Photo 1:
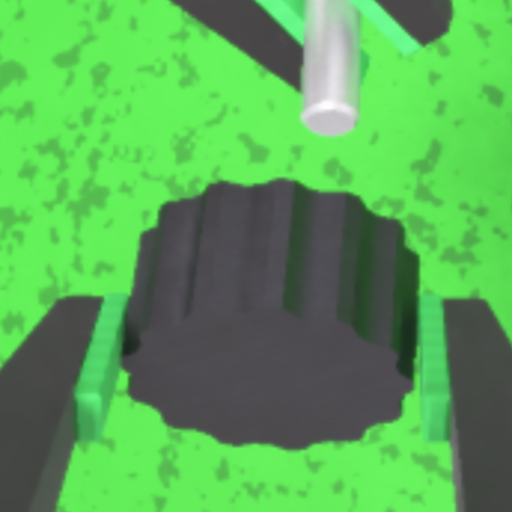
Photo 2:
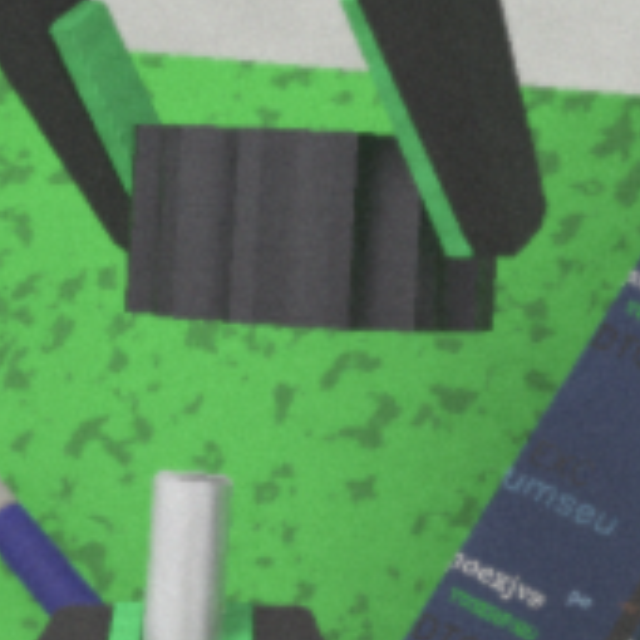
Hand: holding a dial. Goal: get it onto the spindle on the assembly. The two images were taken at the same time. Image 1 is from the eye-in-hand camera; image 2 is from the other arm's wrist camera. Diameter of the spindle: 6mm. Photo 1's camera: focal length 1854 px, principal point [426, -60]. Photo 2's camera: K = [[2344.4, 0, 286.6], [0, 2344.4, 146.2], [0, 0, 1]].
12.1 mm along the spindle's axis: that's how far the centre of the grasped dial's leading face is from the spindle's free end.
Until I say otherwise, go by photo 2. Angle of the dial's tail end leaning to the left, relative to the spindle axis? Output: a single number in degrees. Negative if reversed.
1
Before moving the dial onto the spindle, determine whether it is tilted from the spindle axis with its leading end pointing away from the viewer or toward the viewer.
Away
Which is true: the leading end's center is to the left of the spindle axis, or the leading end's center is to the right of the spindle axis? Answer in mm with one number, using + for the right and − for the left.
7.9
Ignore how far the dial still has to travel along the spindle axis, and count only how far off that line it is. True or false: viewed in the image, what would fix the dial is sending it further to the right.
False
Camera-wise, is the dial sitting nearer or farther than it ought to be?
farther
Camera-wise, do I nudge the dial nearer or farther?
nearer
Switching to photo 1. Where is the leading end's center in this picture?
[279, 256]
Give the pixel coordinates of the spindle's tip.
[330, 122]
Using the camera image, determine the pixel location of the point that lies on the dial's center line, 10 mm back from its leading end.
[270, 345]
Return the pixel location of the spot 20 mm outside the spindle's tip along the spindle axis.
[326, 299]
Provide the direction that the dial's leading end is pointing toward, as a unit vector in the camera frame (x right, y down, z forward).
[0.04, -0.74, 0.67]
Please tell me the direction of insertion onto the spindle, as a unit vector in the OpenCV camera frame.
[-0.01, -0.79, 0.62]
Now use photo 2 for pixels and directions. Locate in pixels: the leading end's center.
[307, 320]
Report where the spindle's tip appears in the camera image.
[193, 473]
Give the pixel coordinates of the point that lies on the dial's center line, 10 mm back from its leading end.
[314, 189]
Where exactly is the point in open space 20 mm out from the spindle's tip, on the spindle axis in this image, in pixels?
[211, 209]
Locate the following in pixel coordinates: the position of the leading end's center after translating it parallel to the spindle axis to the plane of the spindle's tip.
[298, 479]
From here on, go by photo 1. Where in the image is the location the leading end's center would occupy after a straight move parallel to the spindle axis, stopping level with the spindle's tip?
[284, 154]
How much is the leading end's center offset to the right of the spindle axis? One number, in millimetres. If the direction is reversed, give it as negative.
-4.7
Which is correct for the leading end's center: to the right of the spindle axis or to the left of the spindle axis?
Left
